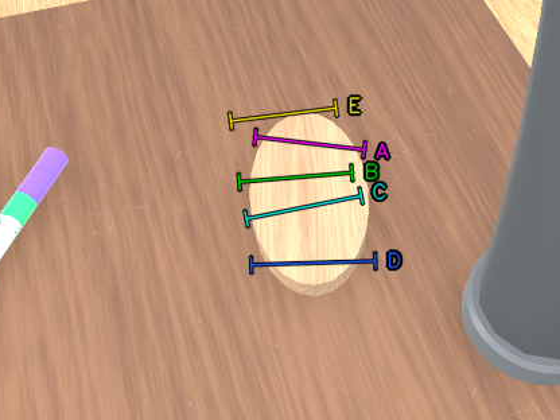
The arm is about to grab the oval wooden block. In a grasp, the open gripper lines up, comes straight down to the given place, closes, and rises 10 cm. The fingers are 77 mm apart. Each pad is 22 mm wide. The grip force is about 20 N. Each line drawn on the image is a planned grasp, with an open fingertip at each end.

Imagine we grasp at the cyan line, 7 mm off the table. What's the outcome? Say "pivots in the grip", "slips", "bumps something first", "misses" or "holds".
bumps something first
